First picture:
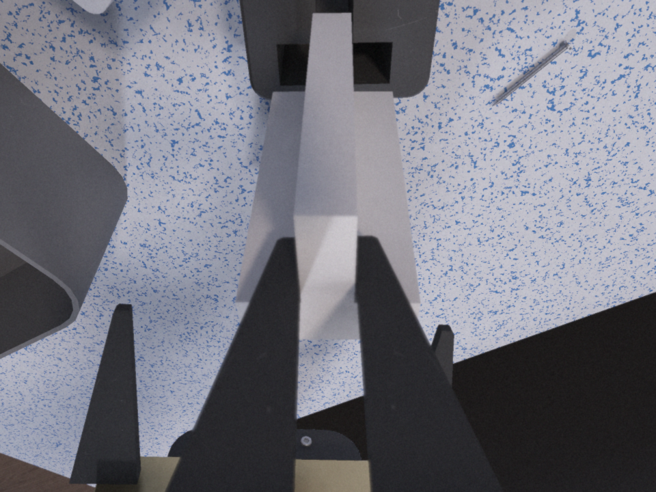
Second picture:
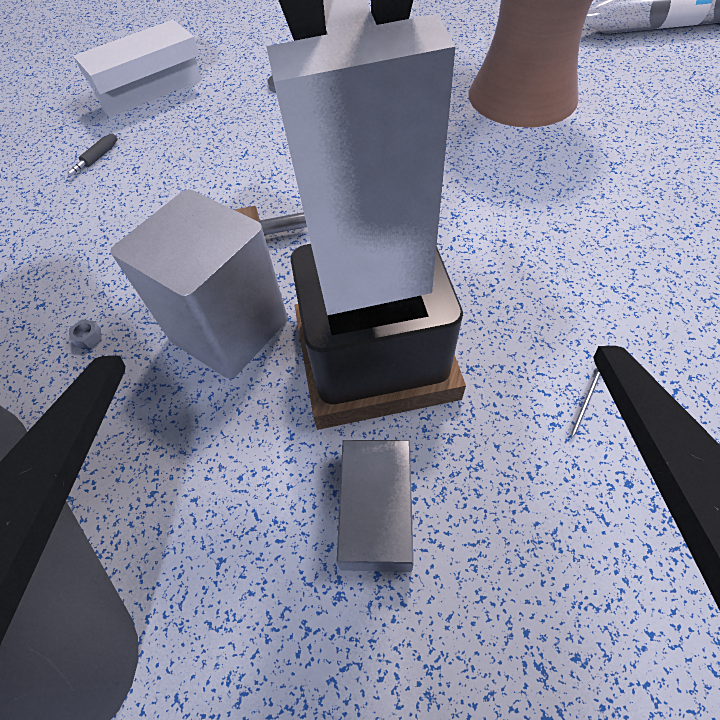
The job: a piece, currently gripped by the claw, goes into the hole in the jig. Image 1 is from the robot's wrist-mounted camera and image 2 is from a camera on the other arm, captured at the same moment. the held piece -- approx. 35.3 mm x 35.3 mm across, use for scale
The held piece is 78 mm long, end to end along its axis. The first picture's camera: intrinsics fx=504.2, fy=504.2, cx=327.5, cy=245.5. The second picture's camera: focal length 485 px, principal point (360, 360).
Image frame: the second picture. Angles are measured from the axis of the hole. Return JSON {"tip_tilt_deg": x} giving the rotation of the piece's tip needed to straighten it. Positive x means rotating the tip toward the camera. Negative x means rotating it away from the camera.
{"tip_tilt_deg": 3}
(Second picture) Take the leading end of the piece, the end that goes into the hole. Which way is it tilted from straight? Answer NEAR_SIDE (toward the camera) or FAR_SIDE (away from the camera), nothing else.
FAR_SIDE
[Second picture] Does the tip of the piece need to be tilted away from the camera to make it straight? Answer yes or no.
no
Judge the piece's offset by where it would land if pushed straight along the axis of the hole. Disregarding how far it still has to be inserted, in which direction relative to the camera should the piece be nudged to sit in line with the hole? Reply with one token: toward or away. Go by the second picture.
away
